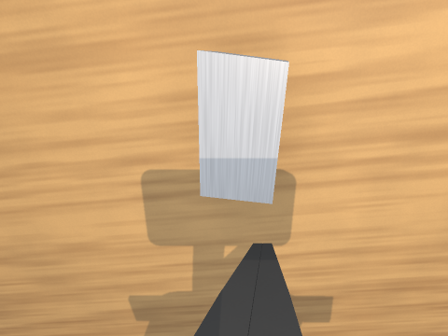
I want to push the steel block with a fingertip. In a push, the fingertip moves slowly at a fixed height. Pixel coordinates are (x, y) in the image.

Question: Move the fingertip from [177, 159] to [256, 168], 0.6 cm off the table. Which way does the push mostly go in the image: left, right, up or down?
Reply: right

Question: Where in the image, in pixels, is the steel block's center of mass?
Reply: [244, 127]

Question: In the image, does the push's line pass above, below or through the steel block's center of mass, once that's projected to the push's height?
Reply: Below it

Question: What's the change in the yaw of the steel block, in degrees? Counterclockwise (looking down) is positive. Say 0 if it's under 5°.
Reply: 46
